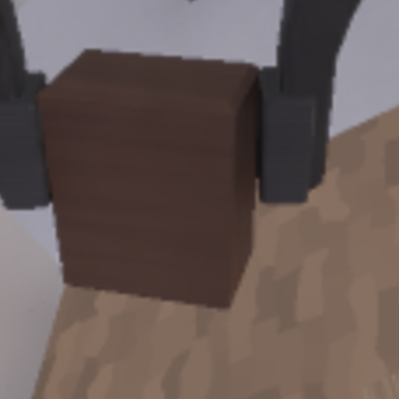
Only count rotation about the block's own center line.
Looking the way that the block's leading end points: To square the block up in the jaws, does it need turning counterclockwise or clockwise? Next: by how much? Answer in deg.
16.1° counterclockwise
